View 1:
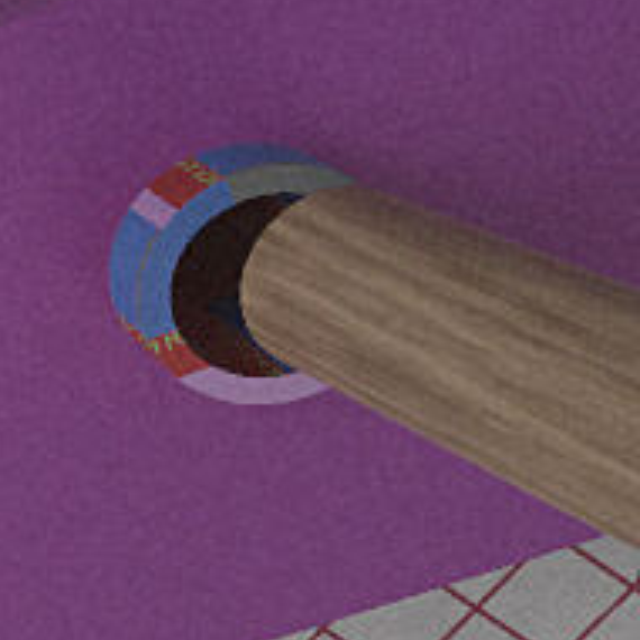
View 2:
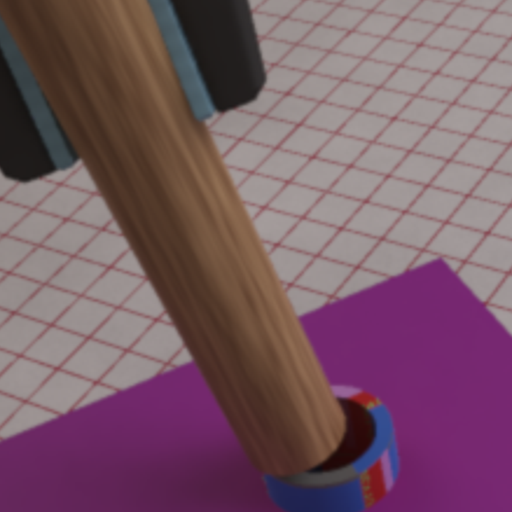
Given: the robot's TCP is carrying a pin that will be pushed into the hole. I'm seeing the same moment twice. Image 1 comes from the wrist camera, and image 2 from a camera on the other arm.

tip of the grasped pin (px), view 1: (334, 278)
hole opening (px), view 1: (272, 286)
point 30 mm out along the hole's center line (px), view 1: (464, 423)
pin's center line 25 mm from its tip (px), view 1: (575, 387)
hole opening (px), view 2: (323, 433)
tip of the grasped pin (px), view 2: (295, 435)
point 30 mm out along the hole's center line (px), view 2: (284, 257)
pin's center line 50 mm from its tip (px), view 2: (137, 129)
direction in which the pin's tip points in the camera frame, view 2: [0.28, 0.65, 0.71]
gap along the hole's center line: 1.4 mm
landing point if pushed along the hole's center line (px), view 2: (297, 443)
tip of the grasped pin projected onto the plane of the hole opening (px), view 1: (326, 272)
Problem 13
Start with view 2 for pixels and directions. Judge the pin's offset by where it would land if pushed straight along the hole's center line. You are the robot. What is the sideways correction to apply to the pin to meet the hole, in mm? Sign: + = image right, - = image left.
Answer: +3.7 mm
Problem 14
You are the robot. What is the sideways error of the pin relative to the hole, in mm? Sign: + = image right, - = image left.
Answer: -3.7 mm
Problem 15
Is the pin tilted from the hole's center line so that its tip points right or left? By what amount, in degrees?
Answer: right, 10°
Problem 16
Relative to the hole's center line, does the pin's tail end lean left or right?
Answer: left
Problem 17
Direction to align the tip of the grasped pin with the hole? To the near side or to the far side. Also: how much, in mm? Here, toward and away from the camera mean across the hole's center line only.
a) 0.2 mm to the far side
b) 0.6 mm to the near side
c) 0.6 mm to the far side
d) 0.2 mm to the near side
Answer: c
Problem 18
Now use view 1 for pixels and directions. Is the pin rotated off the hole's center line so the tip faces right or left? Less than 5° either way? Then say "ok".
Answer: left
